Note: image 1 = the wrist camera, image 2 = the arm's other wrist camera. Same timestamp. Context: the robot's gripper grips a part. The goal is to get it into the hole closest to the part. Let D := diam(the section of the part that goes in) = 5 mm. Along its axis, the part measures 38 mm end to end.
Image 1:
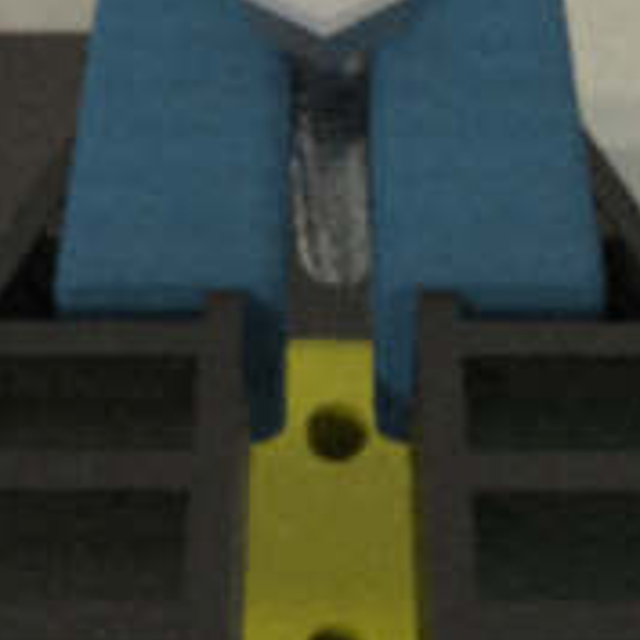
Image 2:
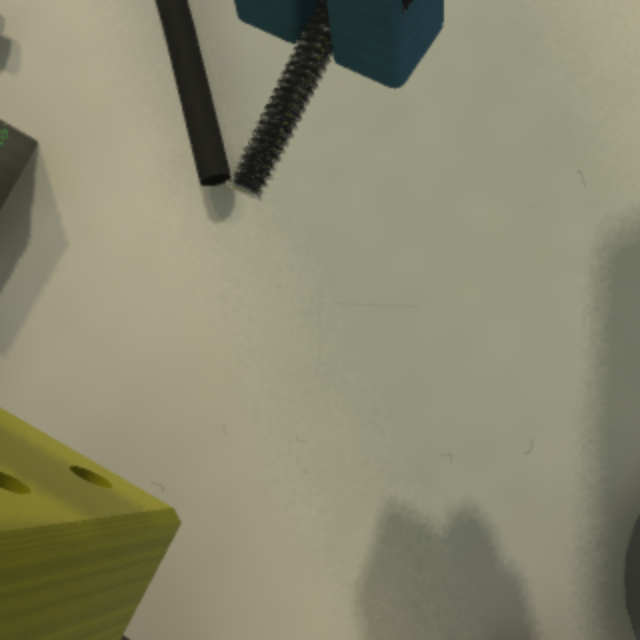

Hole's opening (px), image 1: (336, 431)
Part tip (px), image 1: (339, 251)
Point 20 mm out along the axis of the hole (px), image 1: (337, 347)
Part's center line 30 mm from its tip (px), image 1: (329, 28)
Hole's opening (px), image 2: (91, 476)
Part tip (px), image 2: (243, 193)
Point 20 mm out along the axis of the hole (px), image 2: (172, 324)
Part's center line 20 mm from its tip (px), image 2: (316, 46)
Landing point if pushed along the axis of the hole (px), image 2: (91, 476)
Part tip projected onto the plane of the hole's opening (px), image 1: (336, 431)
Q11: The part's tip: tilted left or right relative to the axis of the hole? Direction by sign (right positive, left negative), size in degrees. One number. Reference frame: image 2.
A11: 2
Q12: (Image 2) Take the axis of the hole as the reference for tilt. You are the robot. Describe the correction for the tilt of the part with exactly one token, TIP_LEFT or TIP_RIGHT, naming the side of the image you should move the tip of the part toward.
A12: TIP_LEFT
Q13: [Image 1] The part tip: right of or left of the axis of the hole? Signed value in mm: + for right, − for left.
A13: 0.0
